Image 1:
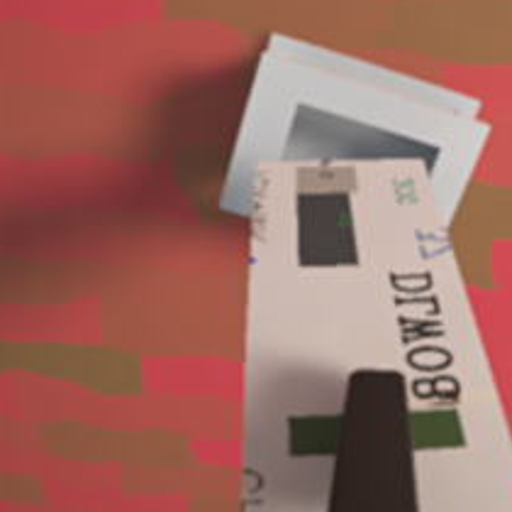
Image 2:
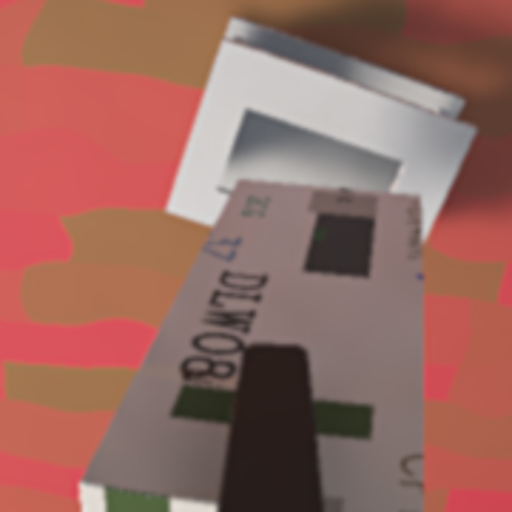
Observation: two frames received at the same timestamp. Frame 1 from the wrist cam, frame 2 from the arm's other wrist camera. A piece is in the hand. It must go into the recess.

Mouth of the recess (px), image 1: [357, 162]
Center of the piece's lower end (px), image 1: [339, 199]
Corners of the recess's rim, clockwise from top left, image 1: [298, 102], [442, 148], [412, 219], [274, 177]
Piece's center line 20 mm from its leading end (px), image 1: [346, 255]
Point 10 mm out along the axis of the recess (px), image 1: [356, 180]
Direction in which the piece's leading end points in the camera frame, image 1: [-0.12, -0.56, 0.82]
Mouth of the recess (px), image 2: [310, 176]
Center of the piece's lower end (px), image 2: [326, 233]
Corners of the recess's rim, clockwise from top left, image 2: [245, 107], [405, 162], [370, 241], [216, 190]
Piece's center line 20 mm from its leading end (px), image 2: [315, 280]
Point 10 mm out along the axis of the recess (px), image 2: [309, 197]
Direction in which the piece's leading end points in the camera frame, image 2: [0.12, -0.36, 0.93]
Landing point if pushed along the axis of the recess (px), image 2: [326, 182]
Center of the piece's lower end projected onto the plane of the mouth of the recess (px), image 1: [343, 157]
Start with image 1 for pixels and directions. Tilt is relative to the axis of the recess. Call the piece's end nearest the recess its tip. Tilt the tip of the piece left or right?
Right
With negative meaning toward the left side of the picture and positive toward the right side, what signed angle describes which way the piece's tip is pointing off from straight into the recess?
-6°
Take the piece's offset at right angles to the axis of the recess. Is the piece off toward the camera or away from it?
toward
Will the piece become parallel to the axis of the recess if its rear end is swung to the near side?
Yes
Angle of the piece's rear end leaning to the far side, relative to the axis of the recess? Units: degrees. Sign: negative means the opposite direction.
5
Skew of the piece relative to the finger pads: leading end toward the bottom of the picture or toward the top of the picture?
Up
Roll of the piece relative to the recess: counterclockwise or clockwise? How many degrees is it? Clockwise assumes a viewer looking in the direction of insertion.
17 deg counterclockwise
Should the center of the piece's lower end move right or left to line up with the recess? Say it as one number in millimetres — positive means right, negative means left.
3
